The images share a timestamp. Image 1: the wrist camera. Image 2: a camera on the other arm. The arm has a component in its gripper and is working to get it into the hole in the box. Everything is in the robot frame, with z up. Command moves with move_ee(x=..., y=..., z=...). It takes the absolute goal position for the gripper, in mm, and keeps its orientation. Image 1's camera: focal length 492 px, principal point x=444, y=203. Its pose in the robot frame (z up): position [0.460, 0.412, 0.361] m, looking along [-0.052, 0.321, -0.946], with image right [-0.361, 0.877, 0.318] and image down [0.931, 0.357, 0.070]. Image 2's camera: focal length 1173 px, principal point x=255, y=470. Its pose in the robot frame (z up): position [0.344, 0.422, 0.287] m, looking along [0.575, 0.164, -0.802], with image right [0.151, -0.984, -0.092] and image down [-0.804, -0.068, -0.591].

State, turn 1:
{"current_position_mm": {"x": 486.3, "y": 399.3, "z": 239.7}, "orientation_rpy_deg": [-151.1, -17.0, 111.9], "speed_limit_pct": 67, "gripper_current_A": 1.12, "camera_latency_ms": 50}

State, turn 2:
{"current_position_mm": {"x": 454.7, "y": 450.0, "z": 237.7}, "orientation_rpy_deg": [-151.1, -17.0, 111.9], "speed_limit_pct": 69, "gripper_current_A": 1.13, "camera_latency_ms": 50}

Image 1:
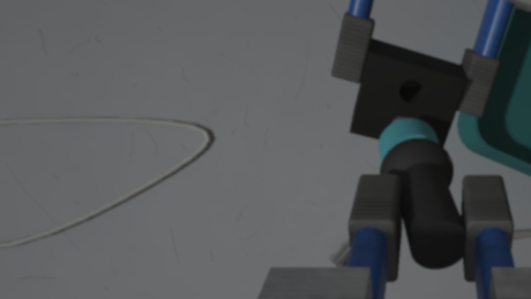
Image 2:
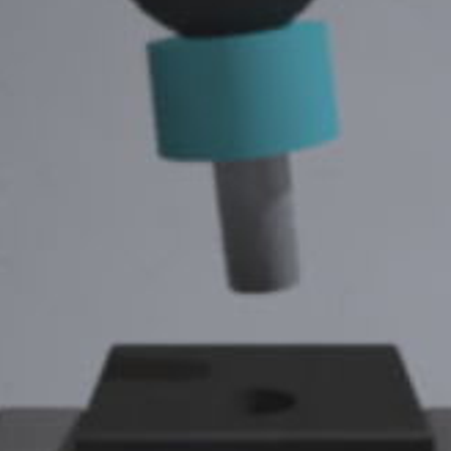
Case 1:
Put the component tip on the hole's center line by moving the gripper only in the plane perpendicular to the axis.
move_ee(x=446.9, y=449.3, z=242.4)
